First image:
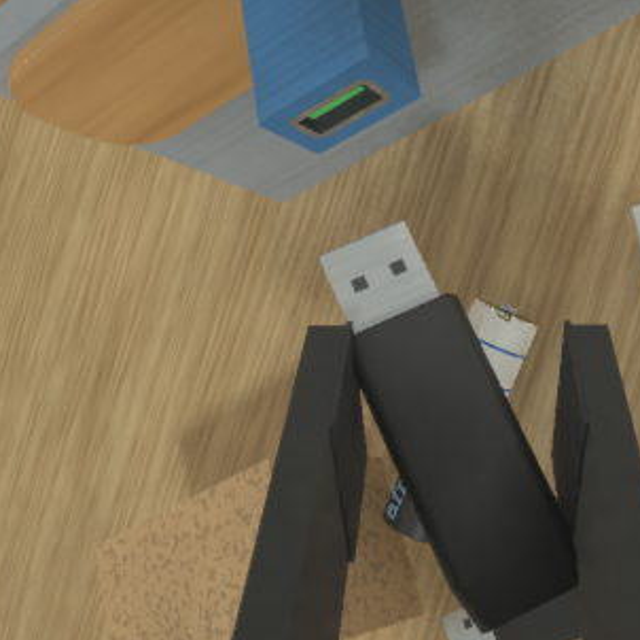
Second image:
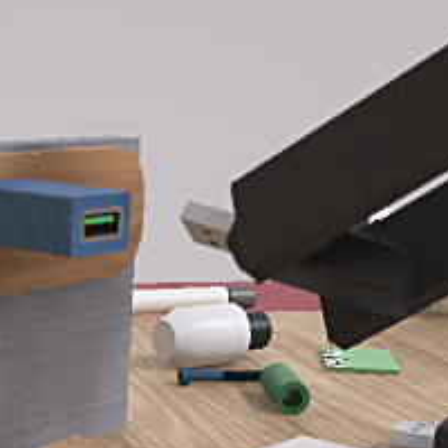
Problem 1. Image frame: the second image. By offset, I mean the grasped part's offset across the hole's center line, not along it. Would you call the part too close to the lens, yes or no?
No
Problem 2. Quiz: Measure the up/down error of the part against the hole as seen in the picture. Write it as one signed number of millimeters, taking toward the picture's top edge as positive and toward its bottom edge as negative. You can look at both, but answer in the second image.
+3.3 mm
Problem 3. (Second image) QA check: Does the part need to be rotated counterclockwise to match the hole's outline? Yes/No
Yes
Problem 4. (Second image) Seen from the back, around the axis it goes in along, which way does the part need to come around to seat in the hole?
Counterclockwise
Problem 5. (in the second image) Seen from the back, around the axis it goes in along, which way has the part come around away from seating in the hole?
Clockwise
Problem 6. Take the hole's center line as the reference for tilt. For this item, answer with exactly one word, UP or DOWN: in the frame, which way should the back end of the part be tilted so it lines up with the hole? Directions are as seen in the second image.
UP
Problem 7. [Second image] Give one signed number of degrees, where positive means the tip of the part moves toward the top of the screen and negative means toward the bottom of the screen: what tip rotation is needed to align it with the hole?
-8
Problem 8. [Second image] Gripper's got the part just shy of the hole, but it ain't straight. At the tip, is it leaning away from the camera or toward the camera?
Toward
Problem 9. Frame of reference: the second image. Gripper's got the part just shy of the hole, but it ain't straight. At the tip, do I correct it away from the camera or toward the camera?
Away
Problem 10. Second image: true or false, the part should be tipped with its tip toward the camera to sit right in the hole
false
